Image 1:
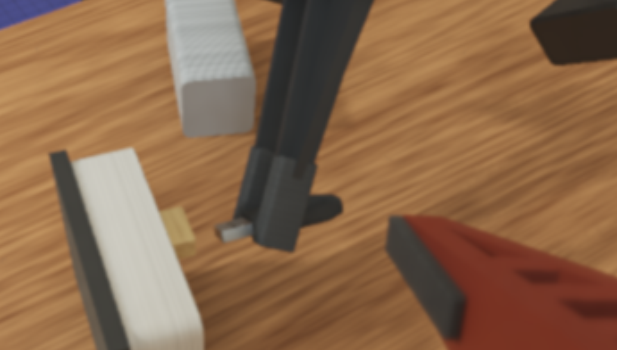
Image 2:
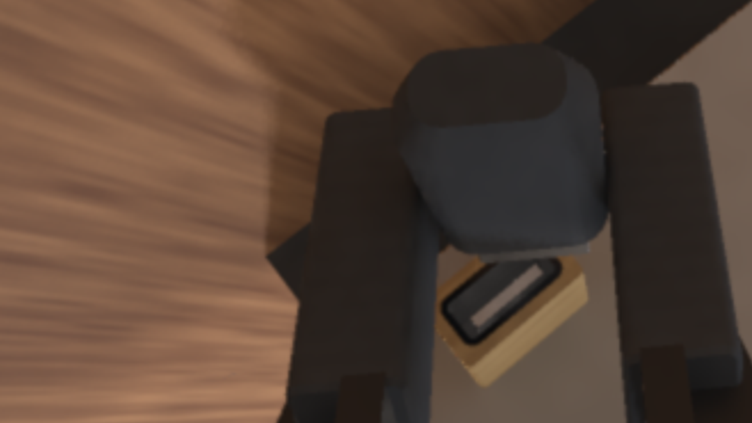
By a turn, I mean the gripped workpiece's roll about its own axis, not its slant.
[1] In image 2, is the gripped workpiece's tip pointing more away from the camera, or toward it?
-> away
